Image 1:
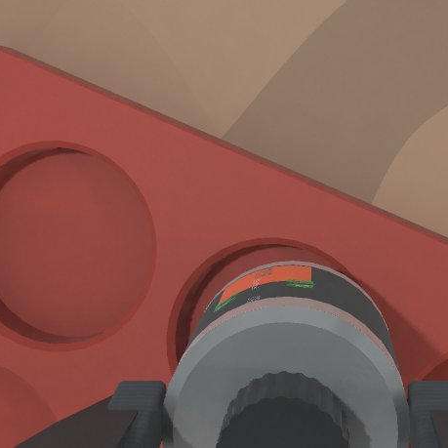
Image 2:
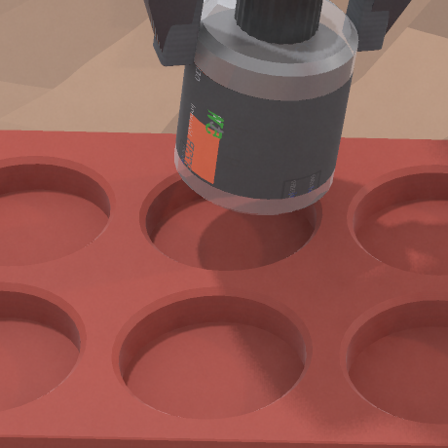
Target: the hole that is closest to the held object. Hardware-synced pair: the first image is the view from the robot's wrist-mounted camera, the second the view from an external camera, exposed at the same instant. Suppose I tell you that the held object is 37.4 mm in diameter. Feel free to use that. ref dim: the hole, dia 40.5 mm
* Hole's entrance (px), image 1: [272, 346]
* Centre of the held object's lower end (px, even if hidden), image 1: [292, 357]
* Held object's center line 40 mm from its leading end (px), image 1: [285, 429]
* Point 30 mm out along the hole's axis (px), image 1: [239, 380]
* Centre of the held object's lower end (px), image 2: [253, 171]
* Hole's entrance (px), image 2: [231, 213]
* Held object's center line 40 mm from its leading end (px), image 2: [275, 27]
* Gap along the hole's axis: 10.7 mm
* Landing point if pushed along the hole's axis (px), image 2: [254, 207]
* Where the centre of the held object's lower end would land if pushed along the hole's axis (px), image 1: [301, 345]

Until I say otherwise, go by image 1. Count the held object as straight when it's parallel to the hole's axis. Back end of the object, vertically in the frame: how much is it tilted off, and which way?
4°, down

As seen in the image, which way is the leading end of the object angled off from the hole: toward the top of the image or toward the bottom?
top

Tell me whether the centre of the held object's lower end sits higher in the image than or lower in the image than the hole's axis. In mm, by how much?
Higher, 0.2 mm

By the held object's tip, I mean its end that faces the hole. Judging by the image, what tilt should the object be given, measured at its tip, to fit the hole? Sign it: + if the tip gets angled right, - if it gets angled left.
8°

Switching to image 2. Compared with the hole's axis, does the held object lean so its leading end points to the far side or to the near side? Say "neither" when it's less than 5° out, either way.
neither
